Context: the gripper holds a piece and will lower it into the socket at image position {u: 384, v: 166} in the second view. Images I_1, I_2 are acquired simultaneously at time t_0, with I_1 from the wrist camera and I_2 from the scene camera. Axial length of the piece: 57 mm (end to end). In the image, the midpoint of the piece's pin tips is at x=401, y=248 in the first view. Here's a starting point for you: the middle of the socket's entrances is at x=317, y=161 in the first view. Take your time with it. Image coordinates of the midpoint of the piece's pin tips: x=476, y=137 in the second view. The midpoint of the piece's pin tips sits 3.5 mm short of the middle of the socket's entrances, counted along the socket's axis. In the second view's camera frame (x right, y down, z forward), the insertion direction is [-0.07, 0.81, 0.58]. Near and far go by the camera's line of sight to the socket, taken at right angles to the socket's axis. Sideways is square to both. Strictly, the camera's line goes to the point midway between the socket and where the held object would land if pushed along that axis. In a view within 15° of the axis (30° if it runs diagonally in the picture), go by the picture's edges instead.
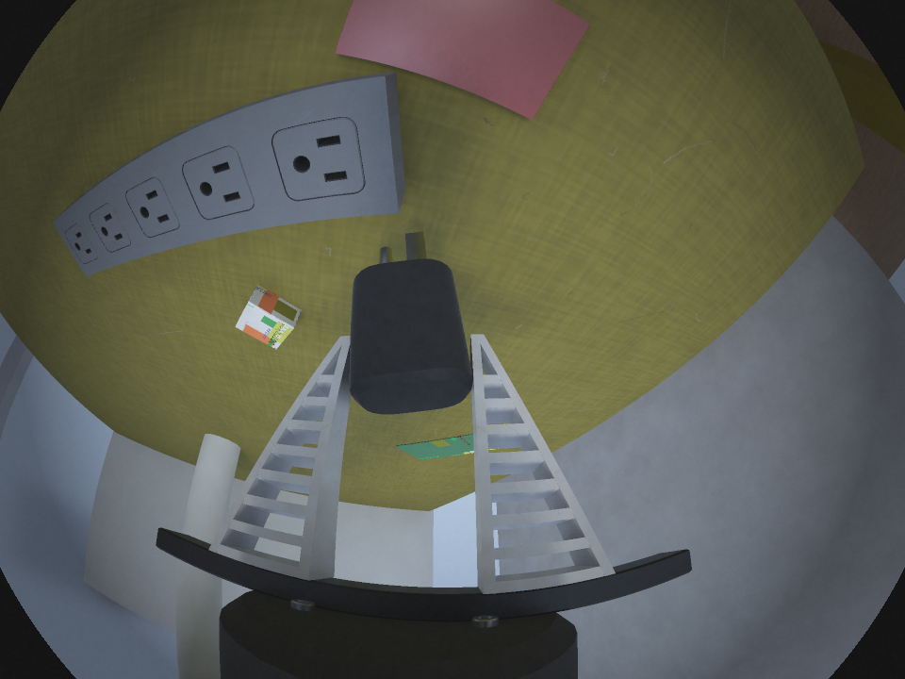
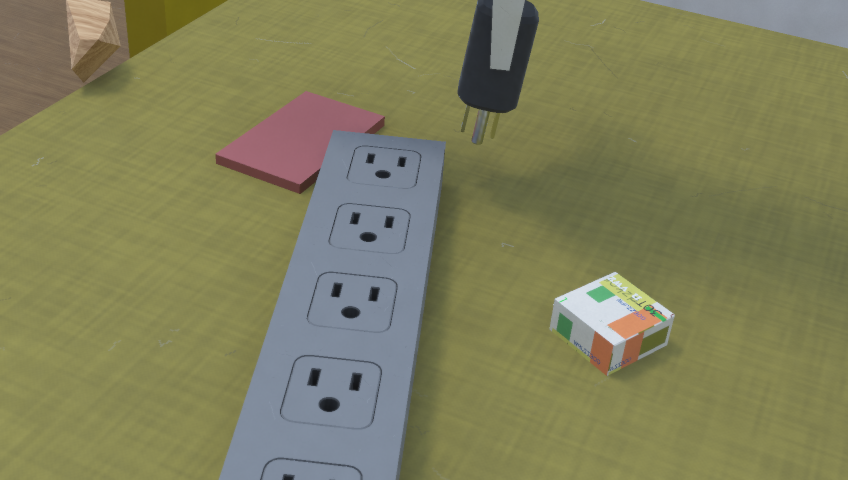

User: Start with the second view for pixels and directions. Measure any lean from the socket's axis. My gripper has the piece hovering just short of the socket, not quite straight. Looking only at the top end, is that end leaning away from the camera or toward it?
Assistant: Away from the camera.
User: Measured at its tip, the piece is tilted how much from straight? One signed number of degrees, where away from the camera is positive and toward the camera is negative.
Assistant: -7°
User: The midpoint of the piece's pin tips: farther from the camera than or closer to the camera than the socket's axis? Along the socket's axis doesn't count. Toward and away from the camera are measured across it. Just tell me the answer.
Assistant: Farther
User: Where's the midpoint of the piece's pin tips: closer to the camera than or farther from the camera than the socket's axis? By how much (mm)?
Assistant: 23.4 mm farther
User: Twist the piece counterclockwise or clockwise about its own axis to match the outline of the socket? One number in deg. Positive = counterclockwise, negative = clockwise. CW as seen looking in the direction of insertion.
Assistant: 0
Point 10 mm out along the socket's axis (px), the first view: x=306, y=172
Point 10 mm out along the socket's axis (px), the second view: x=385, y=144
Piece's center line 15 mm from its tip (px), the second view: x=485, y=104
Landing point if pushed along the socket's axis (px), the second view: x=476, y=144
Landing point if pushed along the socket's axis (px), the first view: x=402, y=243
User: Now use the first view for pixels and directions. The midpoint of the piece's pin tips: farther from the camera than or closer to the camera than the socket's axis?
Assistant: Farther
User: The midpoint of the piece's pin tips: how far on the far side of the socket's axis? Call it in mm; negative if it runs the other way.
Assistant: 16.6
